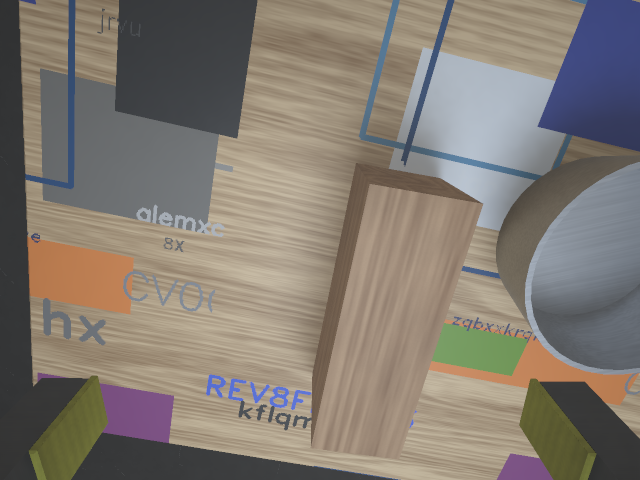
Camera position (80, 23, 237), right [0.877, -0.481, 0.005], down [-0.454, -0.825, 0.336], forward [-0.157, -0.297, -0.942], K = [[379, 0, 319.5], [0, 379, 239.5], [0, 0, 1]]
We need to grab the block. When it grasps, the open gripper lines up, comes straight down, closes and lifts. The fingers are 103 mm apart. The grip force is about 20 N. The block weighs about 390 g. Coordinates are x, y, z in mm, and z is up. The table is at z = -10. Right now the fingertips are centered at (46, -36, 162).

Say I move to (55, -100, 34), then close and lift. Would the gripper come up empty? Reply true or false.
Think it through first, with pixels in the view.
Open fingertips: (295, 313) and (463, 314)
Their height above the table: 44 mm
Way in: clear.
The fingers overlap it by 24 mm from their tips.
Width at the pads: 58 mm
Once gripped, the pads press on it about 10° from head-on.
Weight: about 390 g
Center of mass: (377, 309), 3 mm horizontally from the middle of where it's gripped
The pads can hold that.
Answer: false
